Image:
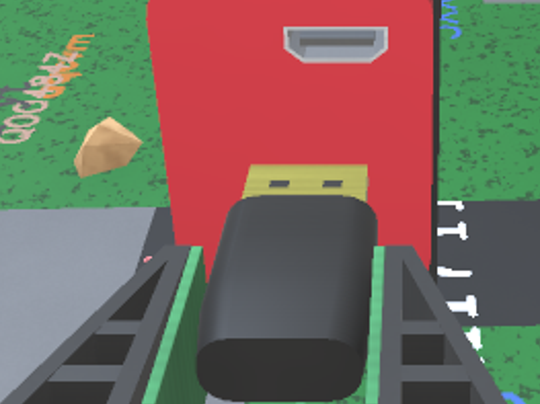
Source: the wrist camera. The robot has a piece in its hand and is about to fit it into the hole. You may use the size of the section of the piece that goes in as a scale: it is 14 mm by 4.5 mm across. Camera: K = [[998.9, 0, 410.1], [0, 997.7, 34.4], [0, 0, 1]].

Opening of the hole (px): [336, 44]
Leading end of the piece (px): [310, 179]
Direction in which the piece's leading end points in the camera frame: [0.00, -0.43, 0.90]
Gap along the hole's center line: 33.8 mm
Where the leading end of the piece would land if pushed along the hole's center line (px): [330, 50]

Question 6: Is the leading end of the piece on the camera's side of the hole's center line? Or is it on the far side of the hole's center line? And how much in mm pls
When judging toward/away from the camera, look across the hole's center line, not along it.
Far side, 1.2 mm

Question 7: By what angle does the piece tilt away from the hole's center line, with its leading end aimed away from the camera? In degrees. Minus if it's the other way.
1
